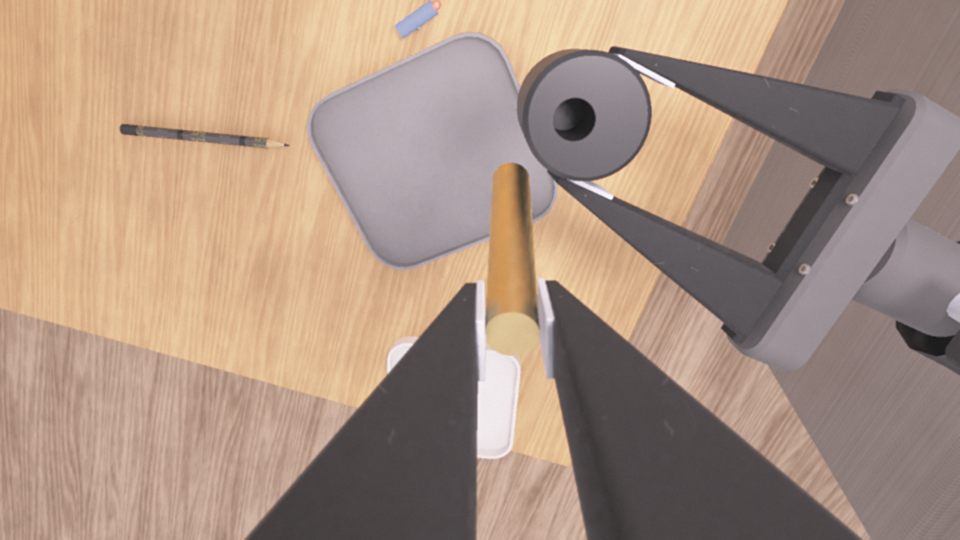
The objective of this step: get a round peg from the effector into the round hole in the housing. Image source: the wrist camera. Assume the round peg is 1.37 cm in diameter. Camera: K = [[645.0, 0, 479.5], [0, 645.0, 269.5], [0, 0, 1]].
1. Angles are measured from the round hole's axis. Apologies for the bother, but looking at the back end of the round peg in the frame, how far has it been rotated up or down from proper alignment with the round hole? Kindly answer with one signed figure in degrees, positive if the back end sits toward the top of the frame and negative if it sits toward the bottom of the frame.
-13°
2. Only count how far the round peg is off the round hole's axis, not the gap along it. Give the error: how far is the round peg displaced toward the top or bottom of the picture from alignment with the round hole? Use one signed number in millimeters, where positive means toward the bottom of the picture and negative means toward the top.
+21 mm
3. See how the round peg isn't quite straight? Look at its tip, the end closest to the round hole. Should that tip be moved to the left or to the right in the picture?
Left
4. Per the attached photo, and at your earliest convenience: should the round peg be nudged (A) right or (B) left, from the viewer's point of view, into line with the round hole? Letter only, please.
A
